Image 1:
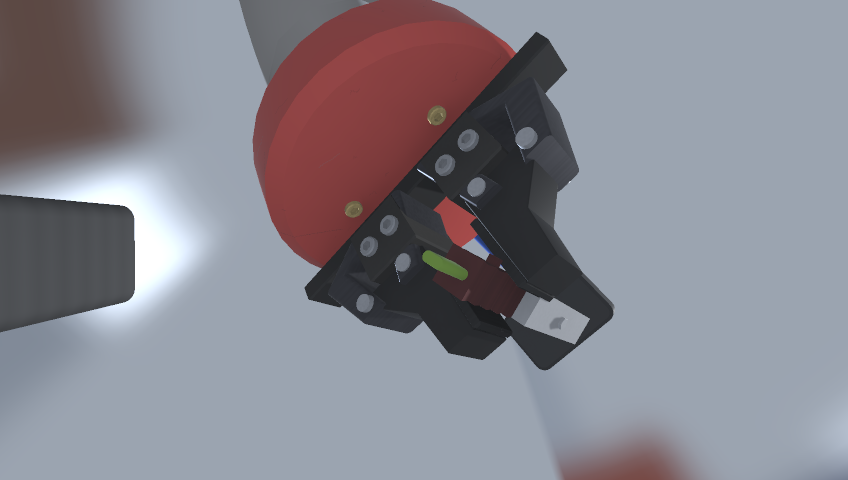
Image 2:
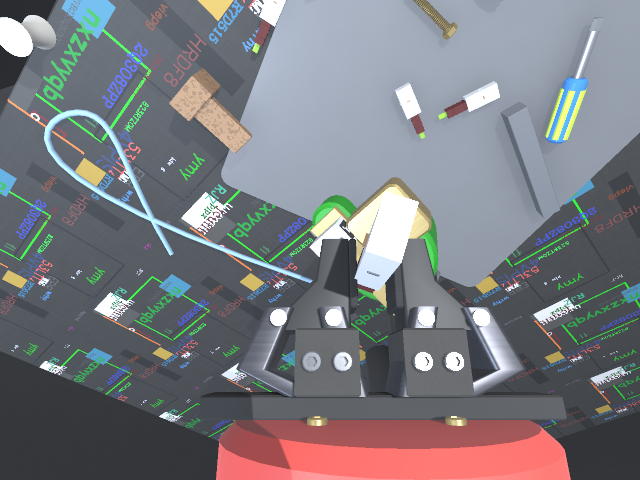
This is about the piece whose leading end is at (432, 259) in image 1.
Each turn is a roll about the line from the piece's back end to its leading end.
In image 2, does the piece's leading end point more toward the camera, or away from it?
Away
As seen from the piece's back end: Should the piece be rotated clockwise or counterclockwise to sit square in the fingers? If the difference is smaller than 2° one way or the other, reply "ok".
Counterclockwise
